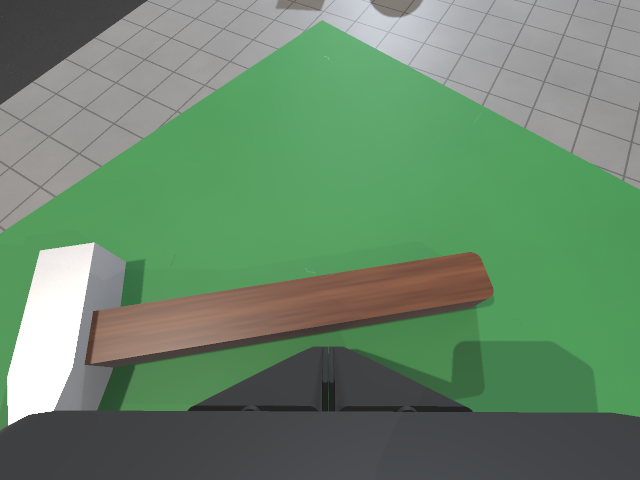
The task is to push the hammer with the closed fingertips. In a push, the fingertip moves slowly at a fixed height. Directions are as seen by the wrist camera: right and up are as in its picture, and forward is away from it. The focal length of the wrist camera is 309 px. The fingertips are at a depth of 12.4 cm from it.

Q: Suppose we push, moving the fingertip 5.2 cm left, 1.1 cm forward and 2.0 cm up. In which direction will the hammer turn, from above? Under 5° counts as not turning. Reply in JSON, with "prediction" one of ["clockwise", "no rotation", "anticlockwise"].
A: {"prediction": "anticlockwise"}
